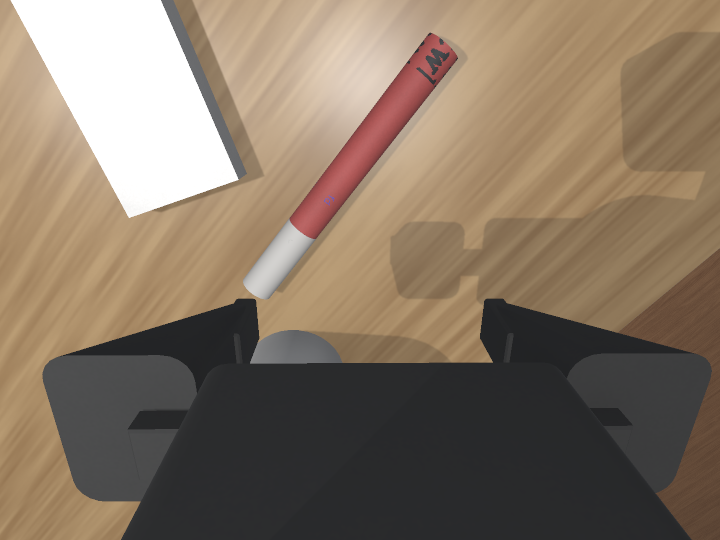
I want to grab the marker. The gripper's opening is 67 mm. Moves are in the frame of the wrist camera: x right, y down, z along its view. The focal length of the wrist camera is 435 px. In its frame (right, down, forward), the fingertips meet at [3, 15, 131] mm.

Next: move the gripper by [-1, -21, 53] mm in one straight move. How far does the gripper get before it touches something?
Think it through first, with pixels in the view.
Path of the gripper's tip: [370, 319] to [364, 255]
Height above the table: 95 mm to 38 mm
Nothing is in the way.
Answer: All the way

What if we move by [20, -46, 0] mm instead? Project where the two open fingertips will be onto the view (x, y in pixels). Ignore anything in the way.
[323, 164] and [546, 165]

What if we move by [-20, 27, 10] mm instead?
[202, 398] and [409, 397]
